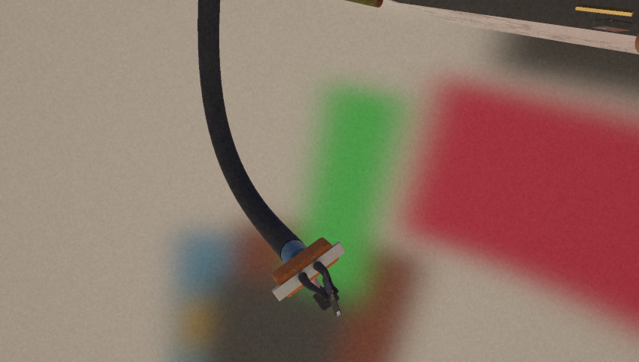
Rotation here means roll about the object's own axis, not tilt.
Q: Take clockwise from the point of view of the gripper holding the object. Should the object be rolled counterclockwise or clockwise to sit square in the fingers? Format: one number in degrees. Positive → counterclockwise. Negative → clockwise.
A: -16
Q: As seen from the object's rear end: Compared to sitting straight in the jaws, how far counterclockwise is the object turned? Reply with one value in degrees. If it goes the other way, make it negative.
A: 16
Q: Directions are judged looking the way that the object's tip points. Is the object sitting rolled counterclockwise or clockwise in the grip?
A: Counterclockwise
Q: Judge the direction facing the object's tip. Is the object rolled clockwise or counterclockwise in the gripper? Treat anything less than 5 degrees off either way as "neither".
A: Clockwise
